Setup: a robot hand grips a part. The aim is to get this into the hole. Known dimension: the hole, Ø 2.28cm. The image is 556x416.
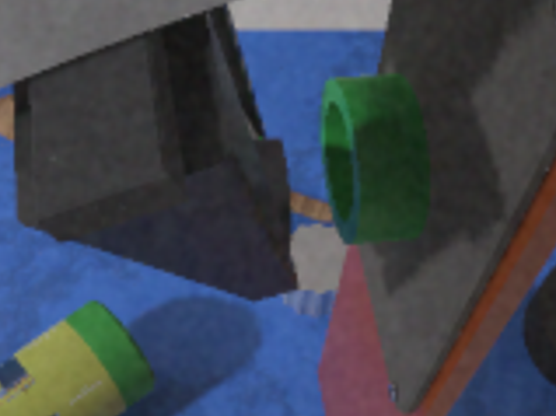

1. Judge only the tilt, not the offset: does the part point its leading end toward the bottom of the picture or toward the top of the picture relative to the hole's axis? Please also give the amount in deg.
down, 2.6°
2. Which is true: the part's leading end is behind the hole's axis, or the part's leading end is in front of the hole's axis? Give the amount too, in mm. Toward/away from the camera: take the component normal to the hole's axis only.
Unclear from this view: probably between 2.0 mm in front and 12.0 mm behind. I'd look again from closer, or from another side.
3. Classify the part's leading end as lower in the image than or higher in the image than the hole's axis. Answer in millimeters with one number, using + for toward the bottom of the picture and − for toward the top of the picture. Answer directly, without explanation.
+5.4
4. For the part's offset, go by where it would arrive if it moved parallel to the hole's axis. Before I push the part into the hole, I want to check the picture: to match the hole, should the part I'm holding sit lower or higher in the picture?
higher
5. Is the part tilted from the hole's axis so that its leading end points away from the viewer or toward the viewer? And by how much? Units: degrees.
toward, 1.7°
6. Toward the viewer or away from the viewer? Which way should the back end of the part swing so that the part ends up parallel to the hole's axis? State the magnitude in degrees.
toward, 1.7°
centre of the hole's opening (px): (338, 161)
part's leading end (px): (283, 196)
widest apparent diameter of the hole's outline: 120 px
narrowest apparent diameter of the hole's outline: 25 px
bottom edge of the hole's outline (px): (344, 221)
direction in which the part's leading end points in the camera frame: [1.00, -0.08, 0.01]
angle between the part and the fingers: 71.7°
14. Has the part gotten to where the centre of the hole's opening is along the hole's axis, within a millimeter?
no
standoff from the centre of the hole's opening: 10.7 mm
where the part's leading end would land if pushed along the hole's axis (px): (338, 190)
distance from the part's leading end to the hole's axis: 6.0 mm
